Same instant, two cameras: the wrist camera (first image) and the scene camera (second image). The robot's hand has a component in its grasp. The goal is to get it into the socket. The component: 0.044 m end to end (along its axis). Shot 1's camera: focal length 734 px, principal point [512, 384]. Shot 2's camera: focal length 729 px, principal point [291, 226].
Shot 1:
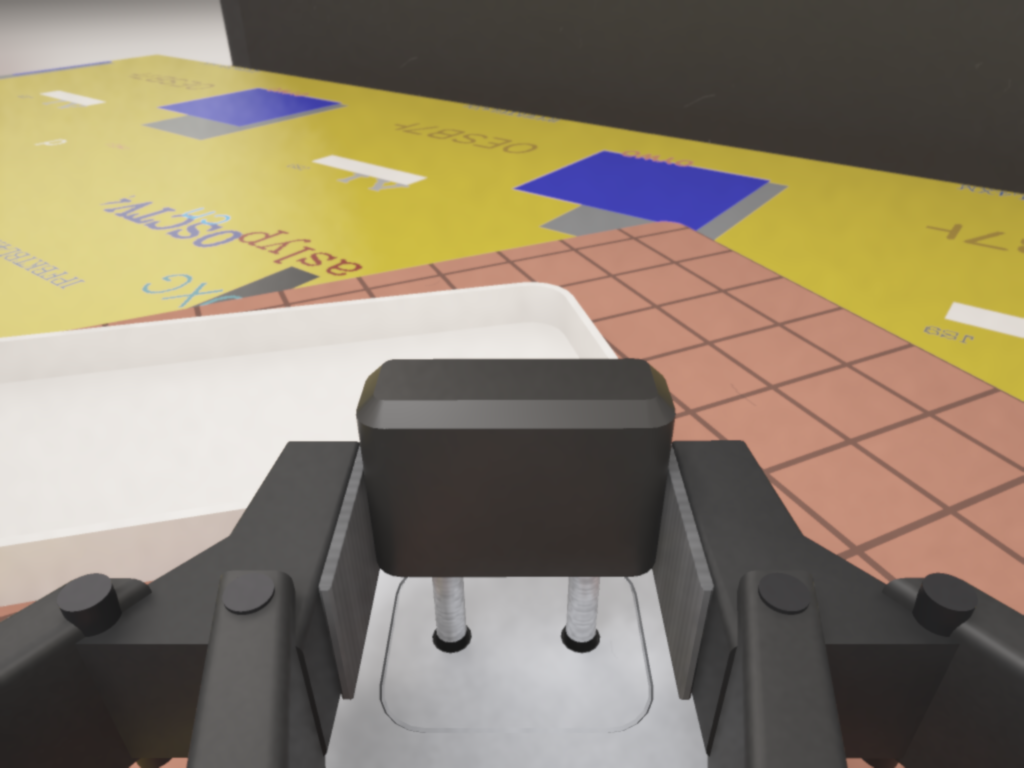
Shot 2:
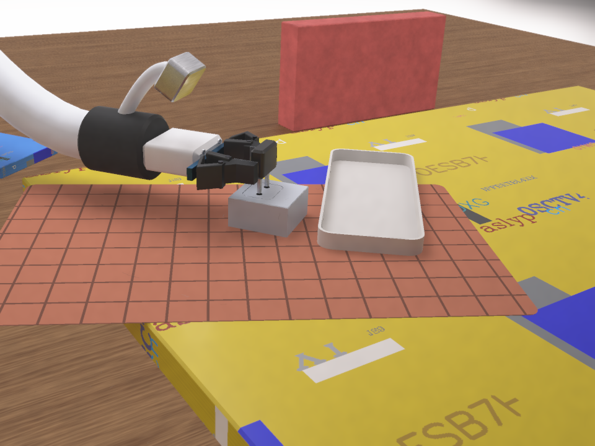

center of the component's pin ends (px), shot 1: [516, 631]
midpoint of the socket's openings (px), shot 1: [516, 636]
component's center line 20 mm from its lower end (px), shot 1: [515, 531]
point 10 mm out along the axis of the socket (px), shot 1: [516, 589]
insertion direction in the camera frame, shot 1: [0.00, 0.84, 0.54]
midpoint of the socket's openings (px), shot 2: [263, 190]
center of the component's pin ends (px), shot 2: [263, 189]
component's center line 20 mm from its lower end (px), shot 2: [263, 169]
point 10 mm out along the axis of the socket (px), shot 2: [263, 180]
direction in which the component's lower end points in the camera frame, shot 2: [-0.04, 0.91, 0.42]
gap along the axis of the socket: 1.0 mm
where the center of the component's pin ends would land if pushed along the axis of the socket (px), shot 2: [263, 190]
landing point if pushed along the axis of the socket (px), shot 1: [516, 636]

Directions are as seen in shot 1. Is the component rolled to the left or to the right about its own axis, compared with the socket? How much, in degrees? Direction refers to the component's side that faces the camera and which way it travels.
0°

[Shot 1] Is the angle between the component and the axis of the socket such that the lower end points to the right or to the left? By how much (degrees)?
0°

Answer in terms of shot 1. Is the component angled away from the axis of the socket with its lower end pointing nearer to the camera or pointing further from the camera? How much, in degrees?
0°

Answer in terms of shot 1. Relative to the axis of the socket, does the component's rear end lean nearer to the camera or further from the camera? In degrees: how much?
0°
